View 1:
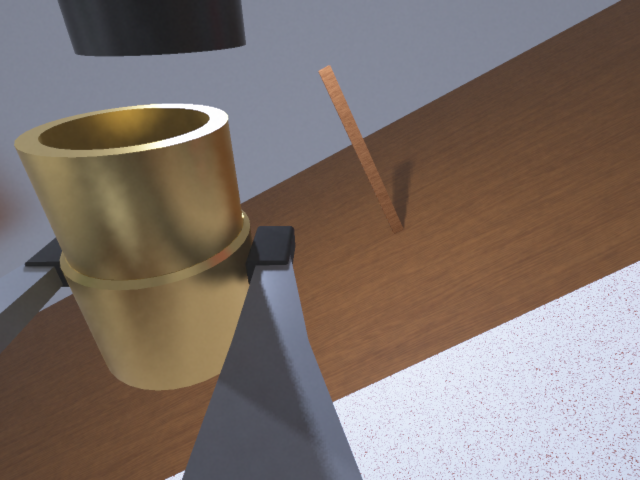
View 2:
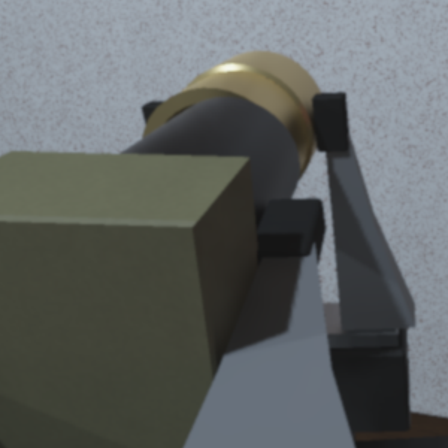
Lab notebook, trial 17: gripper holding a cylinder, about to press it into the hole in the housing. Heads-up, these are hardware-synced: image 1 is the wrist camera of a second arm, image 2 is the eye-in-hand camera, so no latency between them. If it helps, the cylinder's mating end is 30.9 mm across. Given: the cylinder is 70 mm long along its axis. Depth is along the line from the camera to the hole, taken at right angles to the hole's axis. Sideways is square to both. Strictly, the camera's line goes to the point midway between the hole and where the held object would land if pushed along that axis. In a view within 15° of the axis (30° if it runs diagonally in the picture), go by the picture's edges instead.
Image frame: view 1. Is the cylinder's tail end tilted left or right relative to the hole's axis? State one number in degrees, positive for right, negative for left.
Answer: 0
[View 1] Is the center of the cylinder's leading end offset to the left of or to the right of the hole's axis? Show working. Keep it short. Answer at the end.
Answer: Tip at (165,47), hole at (130,124)
Gap along the axis ≈ 13.5 mm
Pushed straight in, it lands at (180,118)
Its miss has a component of 51.1 px right
Scale that way ≈ 5.14 px/mm
Offset = 51.1 / 5.14 = 9.9 mm
Final answer: Right
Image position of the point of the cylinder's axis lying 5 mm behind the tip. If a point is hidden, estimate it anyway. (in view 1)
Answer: (159,17)
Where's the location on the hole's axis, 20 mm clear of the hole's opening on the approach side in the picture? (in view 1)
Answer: (97,9)
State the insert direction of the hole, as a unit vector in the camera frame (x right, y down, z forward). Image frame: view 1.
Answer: [0.03, 0.85, 0.52]
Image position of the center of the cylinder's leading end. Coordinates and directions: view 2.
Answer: (233,163)
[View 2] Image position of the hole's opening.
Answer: (216,164)
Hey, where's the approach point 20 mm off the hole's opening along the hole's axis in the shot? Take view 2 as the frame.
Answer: (189,192)
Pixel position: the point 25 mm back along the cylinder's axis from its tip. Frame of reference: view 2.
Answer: (197,205)
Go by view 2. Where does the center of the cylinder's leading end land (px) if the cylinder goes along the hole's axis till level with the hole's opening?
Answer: (248,146)
